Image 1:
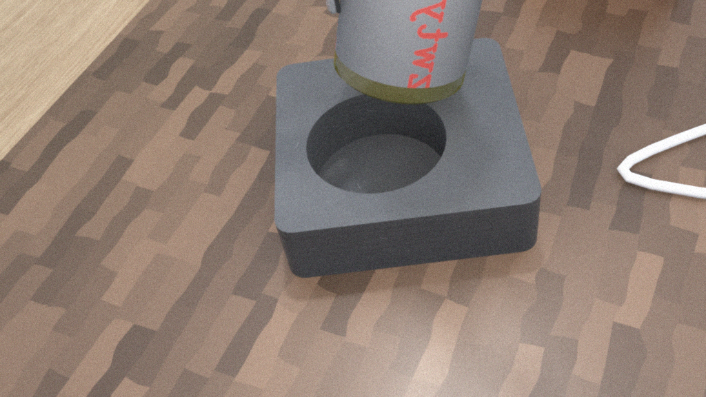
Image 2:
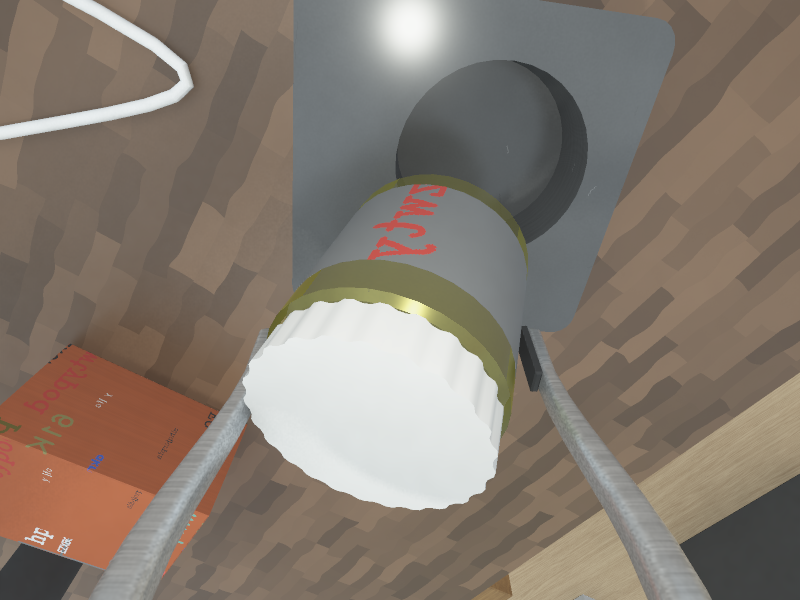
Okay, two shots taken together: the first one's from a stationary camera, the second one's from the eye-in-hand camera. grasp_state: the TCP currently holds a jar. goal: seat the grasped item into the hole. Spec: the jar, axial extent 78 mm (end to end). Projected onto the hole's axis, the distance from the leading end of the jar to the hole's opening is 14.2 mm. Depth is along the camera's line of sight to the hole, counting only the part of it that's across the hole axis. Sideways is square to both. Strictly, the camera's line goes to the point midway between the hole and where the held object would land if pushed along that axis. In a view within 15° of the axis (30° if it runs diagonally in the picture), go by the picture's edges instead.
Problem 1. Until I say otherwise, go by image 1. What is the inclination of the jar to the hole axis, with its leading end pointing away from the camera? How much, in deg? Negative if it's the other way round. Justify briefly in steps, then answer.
If it were straight, the jar would be seen about 50° from end-on
It's seen about 61° from end-on
Its rear end leans 61 - 50 = 11° further from the camera, so its leading end points nearer to the camera
Answer: -11

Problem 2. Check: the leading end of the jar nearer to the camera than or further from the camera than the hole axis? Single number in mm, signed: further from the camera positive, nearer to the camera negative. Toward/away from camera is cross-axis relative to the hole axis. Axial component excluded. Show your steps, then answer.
Image 1: leading end at [398, 71], hole at [375, 140]
Image 2: leading end at [436, 257], hole at [490, 167]
Let g be the gap along the axis, d the offset away from image 1's camera, and s the offset to the right in image 1
s ≈ 15.2 mm
In image 1 it looks 31.9 mm out along the axis: 0.71 g + 0.71 d - 0.02 s = 31.9
In image 2 it looks -32.7 mm across the axis (right is positive): -0.7 d - 0.71 s = -32.7
Solving: g = 14.1 mm, d = 31.3 mm
Answer: 31.3

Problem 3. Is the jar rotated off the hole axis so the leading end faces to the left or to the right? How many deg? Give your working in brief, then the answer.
Leading end at [398, 71]
30 mm back along its center line: [407, 15]
If it were straight, that would be at [393, 22]
The difference has a component of 15.5 px to the right
At about 2.14 px/mm, that's 15.5 / 2.14 = 7.2 mm
Its rear end leans asin(7.2 / 30) = 14° that way, so its leading end points to the left
Answer: 14° left
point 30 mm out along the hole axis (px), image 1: [368, 93]
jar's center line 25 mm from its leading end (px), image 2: [419, 298]
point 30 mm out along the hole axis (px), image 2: [506, 191]
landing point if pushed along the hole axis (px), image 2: [434, 242]
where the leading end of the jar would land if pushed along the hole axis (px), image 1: [400, 92]
